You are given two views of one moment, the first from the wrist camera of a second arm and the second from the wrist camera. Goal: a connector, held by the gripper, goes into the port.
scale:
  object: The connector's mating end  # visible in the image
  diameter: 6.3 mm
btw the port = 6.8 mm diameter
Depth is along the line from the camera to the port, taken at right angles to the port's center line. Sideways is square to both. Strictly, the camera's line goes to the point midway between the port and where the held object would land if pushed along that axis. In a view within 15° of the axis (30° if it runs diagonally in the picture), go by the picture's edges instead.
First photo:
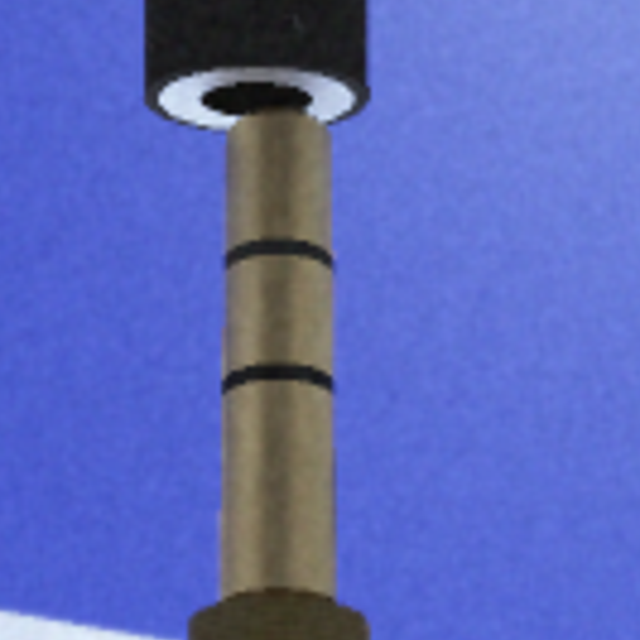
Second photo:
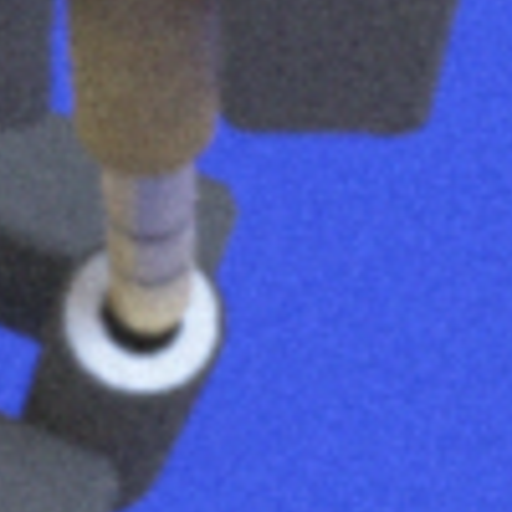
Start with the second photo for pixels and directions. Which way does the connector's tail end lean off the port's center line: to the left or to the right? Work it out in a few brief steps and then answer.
Tip at x=152, y=296
30 mm back along its center line: x=145, y=113
If it were straight, that would be at x=215, y=140
The difference has a component of 75.0 px to the left
At about 15.05 px/mm, that's 75.0 / 15.05 = 5.0 mm
Its tail end leans asin(5.0 / 30) = 10° that way, so its tip points to the right
Answer: Left
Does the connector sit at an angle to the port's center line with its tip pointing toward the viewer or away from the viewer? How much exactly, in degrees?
0°
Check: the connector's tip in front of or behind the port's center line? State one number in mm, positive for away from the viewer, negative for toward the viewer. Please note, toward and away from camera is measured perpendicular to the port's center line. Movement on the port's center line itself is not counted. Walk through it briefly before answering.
The second photo: tip at x=152, y=296, port at x=141, y=317
The first photo: tip at x=278, y=123, port at x=256, y=99
Let g be the gap along the axis, d the offset away from the second photo's camera, and s the offset to the right in the second photo
s ≈ 0.2 mm
In the second photo it looks 1.7 mm out along the axis: 0.36 g + 0.93 d = 1.7
In the first photo it looks 1.4 mm out along the axis: 0.95 g - 0.01 d + 0.32 s = 1.4
Solving: g = 1.4 mm, d = 1.3 mm
Answer: 1.3
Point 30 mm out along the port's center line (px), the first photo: x=255, y=616
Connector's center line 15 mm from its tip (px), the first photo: x=278, y=359
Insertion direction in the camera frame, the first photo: [0.00, -0.92, 0.40]
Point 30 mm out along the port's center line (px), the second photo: x=203, y=164
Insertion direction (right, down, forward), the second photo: [-0.14, 0.41, 0.90]
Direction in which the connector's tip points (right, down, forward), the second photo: [0.01, 0.47, 0.88]
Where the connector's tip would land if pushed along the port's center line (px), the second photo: x=149, y=303
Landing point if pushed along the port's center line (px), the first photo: x=278, y=100
